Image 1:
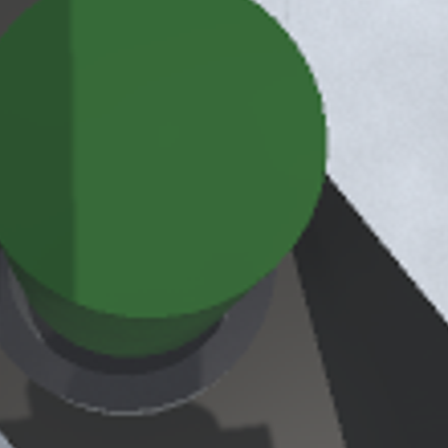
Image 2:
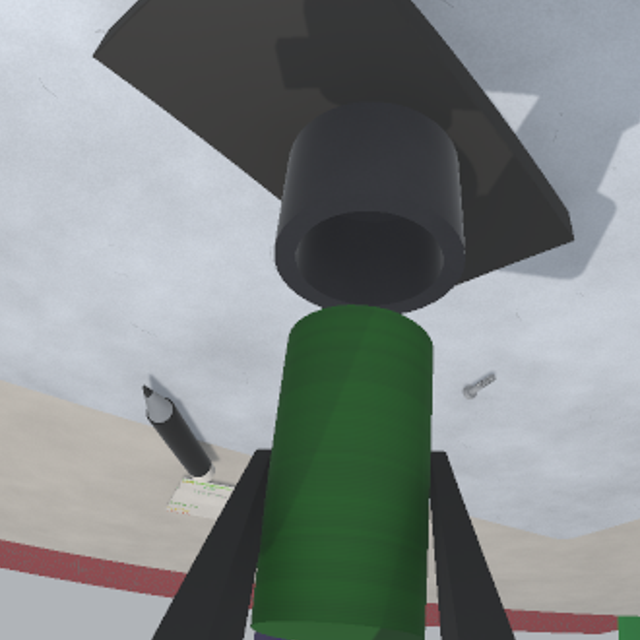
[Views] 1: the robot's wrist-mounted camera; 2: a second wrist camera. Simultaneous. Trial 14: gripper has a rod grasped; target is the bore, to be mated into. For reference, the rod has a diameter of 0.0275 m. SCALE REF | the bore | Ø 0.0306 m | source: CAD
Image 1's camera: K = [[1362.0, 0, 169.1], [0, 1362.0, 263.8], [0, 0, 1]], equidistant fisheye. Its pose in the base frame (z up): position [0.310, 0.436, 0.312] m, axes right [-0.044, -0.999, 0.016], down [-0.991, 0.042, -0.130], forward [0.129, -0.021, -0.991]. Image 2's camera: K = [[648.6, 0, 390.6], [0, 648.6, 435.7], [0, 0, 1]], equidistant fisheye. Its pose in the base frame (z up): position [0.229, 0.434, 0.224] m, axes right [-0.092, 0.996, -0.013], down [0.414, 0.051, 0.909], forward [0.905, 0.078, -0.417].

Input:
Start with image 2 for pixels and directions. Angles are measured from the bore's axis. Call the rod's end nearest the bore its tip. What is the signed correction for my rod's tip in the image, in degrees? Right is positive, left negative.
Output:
-2°
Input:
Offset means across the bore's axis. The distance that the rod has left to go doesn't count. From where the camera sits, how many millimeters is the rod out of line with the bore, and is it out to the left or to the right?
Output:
1 mm, to the left
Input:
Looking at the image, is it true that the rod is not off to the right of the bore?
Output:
Yes
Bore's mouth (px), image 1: (124, 258)
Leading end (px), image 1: (130, 236)
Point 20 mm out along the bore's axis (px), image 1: (121, 235)
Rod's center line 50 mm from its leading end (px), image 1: (146, 145)
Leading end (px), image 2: (360, 348)
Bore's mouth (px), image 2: (369, 262)
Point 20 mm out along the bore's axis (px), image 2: (366, 342)
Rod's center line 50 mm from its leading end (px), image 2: (338, 616)
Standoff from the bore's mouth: 22 mm
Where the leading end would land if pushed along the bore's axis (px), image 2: (364, 260)
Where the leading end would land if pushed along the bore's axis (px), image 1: (132, 261)
